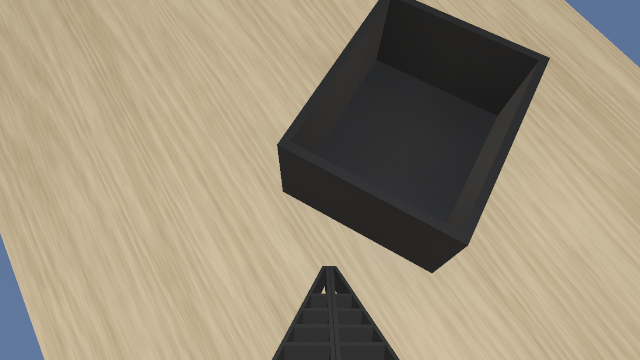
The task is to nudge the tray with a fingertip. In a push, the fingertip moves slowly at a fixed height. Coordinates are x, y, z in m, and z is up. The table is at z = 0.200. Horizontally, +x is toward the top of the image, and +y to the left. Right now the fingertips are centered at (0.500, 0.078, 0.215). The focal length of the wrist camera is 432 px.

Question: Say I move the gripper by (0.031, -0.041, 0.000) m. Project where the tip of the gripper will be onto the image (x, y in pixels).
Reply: (414, 210)

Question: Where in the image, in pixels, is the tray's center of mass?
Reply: (406, 134)

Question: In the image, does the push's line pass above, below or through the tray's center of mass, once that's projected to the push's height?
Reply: Below it

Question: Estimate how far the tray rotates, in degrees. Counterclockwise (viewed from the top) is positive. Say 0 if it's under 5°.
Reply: 13
